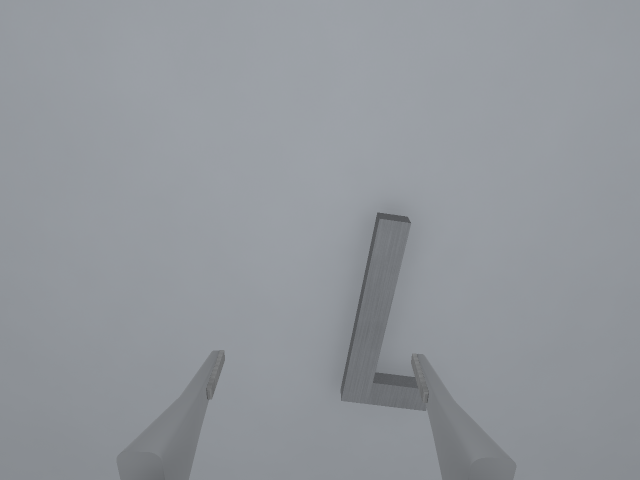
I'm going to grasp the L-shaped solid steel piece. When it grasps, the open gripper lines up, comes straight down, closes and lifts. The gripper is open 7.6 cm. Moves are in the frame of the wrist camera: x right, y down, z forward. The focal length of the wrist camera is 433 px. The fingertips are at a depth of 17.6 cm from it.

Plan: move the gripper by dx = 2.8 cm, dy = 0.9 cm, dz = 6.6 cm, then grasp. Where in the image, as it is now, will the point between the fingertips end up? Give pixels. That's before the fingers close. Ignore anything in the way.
(367, 341)

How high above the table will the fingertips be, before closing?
1.4 cm

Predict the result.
The fingers miss it, and close on air.

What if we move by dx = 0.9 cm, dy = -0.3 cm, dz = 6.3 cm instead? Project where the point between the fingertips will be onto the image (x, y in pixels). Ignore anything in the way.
(335, 320)

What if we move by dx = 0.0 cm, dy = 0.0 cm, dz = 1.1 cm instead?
(318, 349)

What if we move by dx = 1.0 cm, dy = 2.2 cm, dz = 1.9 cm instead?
(340, 392)

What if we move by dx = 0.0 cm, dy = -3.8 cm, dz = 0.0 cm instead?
(318, 264)

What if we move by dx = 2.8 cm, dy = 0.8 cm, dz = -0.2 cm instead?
(387, 377)

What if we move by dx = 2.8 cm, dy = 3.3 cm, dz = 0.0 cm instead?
(387, 437)

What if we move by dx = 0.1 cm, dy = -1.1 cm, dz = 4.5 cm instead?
(320, 311)
